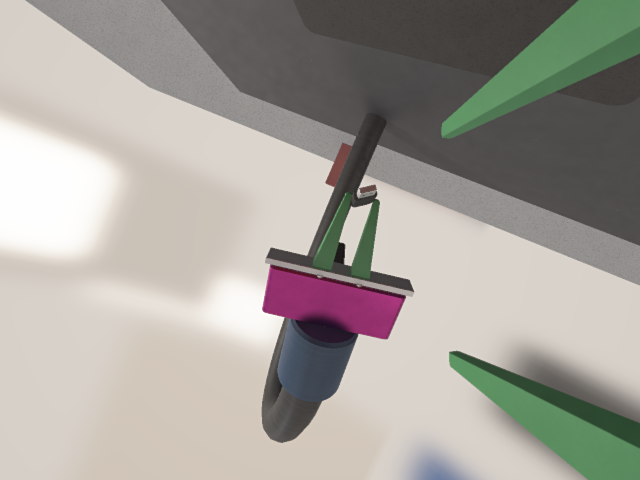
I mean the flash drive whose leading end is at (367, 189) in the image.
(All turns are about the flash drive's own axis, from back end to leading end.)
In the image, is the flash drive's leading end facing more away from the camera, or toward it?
Toward

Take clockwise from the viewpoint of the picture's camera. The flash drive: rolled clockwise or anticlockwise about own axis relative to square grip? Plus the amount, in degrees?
26 deg anticlockwise

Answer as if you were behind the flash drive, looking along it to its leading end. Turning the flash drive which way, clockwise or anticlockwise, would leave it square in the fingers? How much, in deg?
26 deg anticlockwise

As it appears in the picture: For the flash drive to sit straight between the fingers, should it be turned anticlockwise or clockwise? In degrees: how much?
26 deg clockwise
